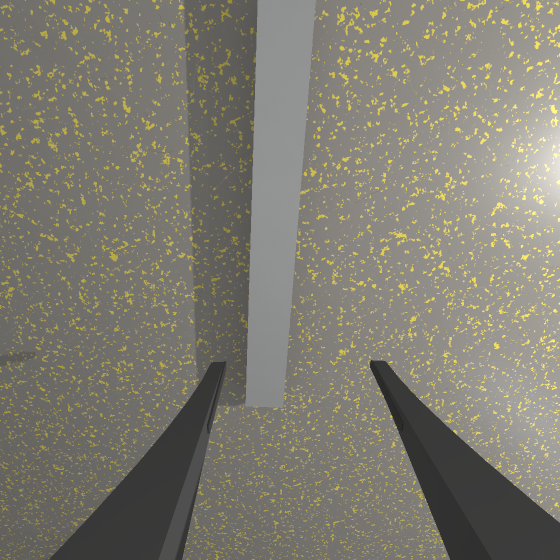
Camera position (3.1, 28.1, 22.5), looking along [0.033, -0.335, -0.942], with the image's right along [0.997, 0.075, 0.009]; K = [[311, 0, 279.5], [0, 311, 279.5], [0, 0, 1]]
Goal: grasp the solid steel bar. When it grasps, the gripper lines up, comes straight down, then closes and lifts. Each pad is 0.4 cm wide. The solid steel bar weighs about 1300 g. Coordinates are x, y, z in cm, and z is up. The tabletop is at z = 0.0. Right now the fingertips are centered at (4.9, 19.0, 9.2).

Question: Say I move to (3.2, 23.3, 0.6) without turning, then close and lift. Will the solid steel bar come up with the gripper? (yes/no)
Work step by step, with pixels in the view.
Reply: Open fingertips: (222, 240) and (323, 240)
Their height above the table: 0.6 cm
Way in: clear.
The fingers overlap it by 1.3 cm from their tips.
Width at the pads: 3.0 cm
Once gripped, the pads press on it head-on.
Weight: about 1300 g
Center of mass: (273, 240), 0.2 cm horizontally from the middle of where it's gripped
The pads can hold that.
Answer: yes

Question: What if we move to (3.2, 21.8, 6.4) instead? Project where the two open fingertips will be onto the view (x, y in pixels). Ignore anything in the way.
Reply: (206, 289) and (336, 288)

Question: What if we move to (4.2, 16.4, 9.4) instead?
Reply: (212, 408) and (349, 407)

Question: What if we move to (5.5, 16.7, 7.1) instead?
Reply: (242, 376) and (364, 375)

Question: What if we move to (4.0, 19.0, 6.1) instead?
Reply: (220, 332) and (341, 331)
